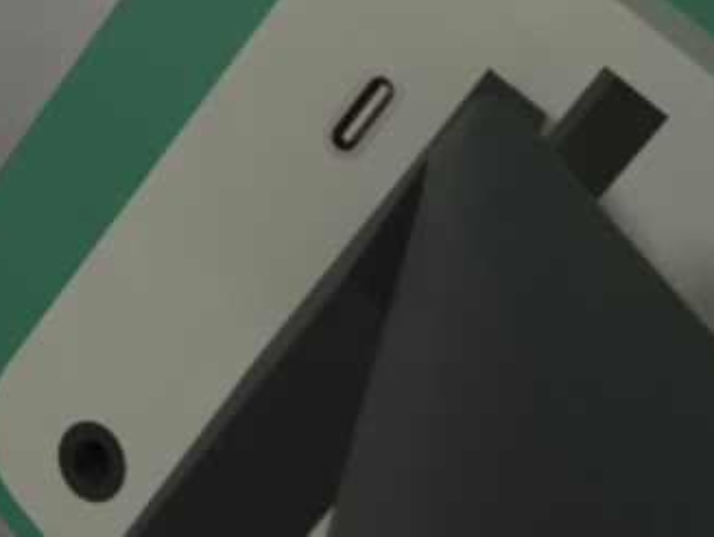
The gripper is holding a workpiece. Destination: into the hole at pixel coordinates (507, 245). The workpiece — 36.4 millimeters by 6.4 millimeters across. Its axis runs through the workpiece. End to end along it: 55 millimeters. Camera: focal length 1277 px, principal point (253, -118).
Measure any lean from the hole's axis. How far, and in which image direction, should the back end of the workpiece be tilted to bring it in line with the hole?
7° to the left
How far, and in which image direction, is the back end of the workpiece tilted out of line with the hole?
7° to the right
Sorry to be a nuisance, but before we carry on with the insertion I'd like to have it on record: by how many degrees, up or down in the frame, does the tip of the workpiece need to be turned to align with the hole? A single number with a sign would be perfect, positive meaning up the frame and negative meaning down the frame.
-5°
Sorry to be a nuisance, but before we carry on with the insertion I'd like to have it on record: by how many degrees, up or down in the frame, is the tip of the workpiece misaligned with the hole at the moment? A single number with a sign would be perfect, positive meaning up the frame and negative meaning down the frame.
+5°
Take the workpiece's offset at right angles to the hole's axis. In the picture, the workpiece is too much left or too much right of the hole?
Too much left
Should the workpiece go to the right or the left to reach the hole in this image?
The right
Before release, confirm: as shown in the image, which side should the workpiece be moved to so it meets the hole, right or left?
Right
